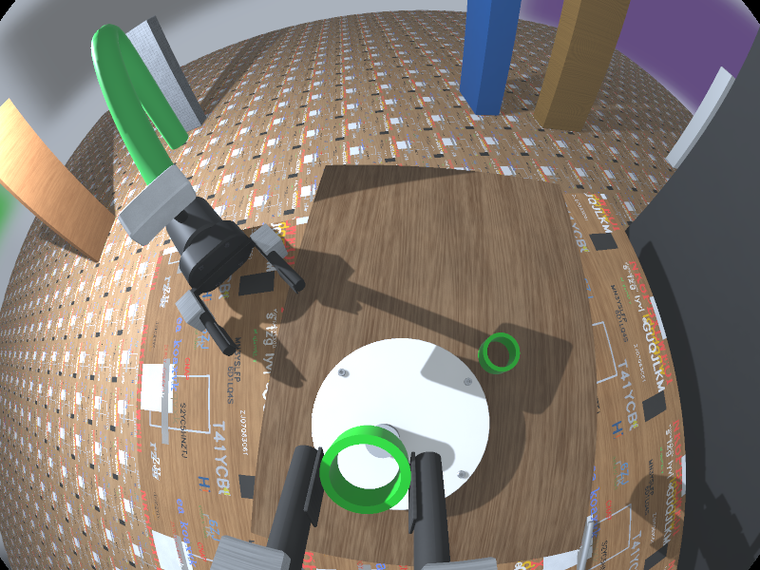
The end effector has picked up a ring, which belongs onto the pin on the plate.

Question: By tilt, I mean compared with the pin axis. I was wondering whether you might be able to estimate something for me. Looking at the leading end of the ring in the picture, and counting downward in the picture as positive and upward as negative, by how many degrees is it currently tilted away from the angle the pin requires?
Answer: -9°
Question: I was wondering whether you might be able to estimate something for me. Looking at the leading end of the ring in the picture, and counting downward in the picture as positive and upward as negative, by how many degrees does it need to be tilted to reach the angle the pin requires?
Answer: +9°
